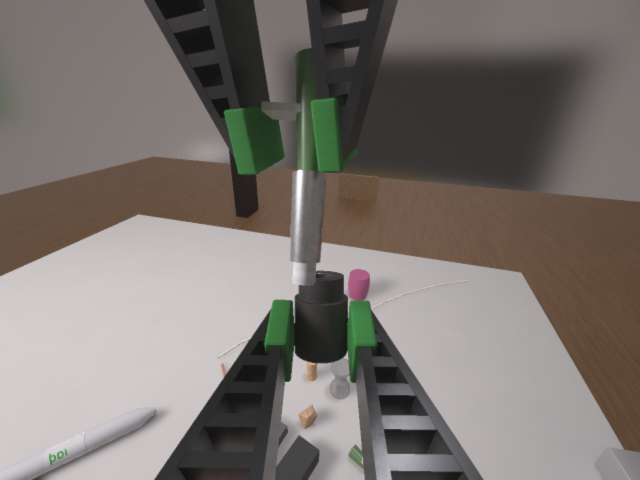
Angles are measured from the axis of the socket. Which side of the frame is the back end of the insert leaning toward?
Right
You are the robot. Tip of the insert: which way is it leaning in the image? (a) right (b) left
b
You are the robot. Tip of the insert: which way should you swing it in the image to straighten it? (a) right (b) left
a
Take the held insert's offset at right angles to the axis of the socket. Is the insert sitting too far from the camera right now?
No
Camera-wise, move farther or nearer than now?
Farther
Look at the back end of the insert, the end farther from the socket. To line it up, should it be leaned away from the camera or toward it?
Toward it
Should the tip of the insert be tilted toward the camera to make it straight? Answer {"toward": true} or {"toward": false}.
{"toward": false}
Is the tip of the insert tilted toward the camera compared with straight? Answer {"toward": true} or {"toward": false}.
{"toward": true}
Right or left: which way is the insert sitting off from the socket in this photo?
left
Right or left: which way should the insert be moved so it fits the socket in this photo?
right
